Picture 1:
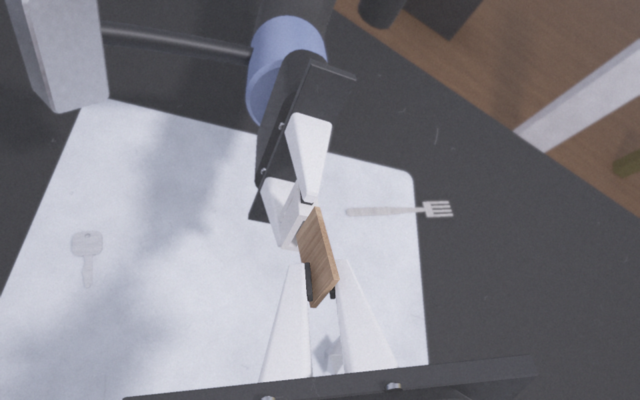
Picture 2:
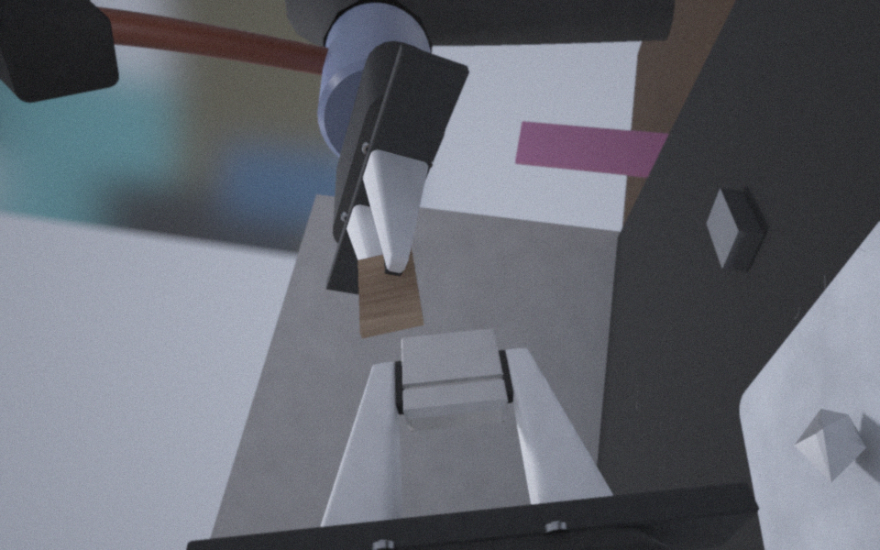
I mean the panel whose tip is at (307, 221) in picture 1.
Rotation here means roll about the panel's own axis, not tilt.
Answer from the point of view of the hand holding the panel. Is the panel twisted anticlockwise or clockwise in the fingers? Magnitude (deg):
clockwise, 30°
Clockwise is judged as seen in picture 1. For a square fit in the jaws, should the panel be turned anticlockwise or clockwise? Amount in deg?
anticlockwise, 30°
